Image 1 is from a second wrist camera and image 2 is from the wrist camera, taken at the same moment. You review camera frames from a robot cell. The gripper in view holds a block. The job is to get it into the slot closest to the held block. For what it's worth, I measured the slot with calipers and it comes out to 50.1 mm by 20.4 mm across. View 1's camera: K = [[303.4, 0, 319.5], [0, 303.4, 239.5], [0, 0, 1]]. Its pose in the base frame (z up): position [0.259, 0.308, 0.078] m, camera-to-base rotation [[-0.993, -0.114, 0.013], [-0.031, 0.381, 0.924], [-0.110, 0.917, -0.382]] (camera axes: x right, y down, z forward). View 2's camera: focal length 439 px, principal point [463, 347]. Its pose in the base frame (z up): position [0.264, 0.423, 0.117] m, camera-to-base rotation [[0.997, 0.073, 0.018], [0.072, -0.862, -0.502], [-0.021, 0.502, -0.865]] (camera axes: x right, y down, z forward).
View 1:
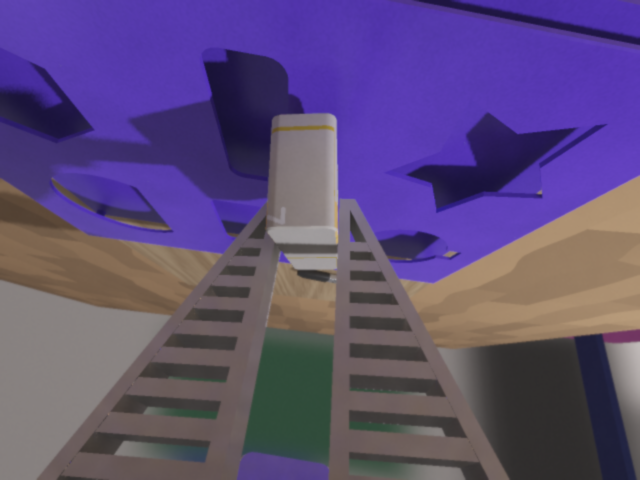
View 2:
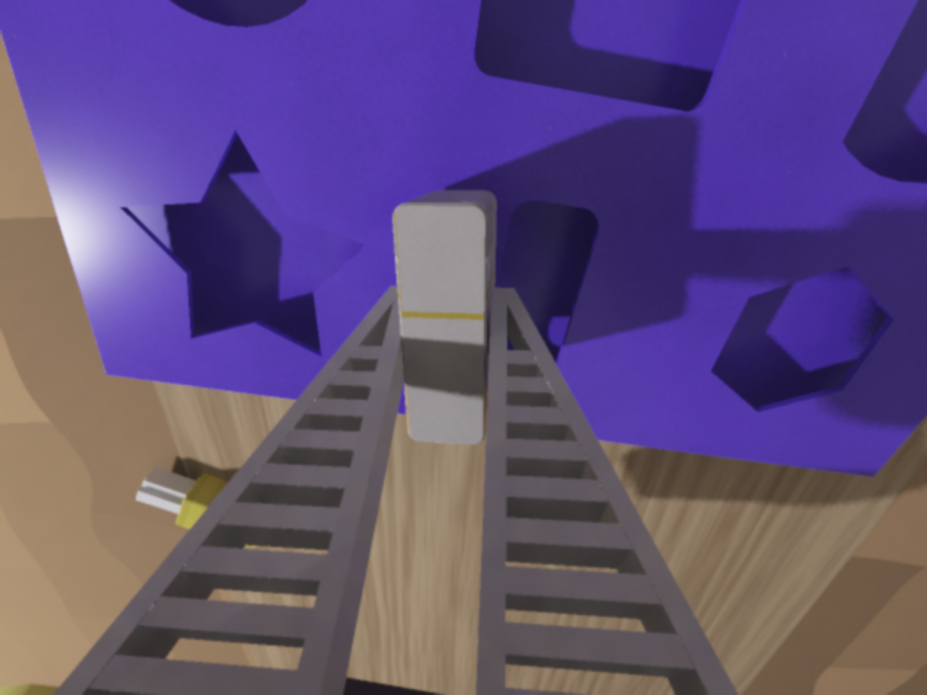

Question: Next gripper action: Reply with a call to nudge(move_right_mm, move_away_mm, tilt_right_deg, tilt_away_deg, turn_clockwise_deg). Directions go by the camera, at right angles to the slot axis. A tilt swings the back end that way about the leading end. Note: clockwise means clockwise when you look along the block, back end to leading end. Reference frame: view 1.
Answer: nudge(-18.6, -0.7, -7, -5, 10)
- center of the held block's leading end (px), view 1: [311, 163]
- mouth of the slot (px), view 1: [252, 132]
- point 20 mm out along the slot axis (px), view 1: [238, 191]
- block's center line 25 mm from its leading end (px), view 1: [310, 244]
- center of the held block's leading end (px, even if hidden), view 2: [462, 292]
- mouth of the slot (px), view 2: [533, 306]
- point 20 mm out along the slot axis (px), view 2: [545, 347]
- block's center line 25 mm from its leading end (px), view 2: [445, 332]
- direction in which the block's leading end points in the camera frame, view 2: [0.12, -0.40, 0.91]
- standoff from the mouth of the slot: 5 mm
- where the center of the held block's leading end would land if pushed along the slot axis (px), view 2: [462, 284]
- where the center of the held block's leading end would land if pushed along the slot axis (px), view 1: [313, 149]
